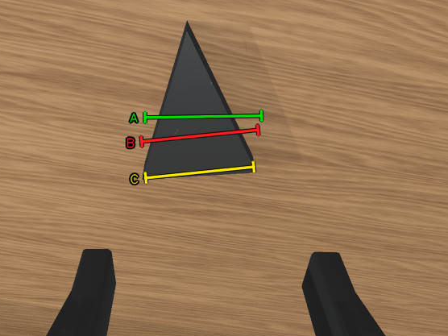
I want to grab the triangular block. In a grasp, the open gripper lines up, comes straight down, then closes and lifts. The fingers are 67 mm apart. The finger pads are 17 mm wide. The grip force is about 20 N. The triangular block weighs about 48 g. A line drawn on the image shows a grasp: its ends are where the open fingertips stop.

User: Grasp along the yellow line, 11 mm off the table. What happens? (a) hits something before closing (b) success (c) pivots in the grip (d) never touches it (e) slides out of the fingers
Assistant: a
